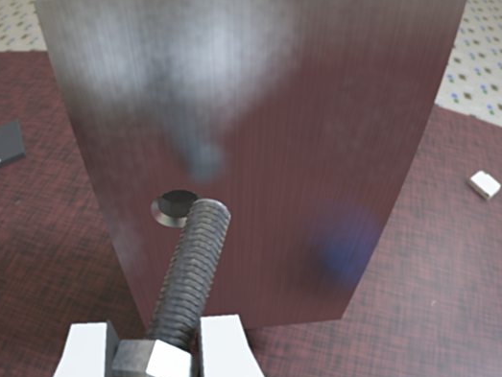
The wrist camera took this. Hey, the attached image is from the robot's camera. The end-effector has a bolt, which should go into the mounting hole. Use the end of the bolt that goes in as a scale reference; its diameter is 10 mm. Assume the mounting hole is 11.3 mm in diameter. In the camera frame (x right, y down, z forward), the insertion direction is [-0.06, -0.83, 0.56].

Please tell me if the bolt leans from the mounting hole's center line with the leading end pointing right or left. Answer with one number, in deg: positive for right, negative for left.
18
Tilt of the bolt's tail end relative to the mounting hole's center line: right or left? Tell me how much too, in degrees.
18 degrees left
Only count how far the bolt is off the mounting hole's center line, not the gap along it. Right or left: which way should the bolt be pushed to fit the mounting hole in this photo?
It should be pushed to the left.
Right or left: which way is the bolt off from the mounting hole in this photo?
It's off to the right.
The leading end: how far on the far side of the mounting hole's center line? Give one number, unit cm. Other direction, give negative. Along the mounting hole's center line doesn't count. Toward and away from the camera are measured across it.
-0.7
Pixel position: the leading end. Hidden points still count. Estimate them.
(210, 212)
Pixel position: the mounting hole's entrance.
(179, 209)
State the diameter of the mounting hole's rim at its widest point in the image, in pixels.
43
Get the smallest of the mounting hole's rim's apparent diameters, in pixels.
28
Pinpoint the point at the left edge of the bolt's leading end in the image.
(191, 208)
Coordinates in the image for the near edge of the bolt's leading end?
(210, 198)
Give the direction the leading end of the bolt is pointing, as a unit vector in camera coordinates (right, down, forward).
[0.26, -0.82, 0.52]
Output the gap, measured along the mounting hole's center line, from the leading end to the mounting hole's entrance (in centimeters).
0.7
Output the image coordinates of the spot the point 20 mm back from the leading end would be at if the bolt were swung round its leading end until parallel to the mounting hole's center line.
(217, 284)
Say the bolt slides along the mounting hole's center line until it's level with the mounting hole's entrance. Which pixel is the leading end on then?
(208, 189)
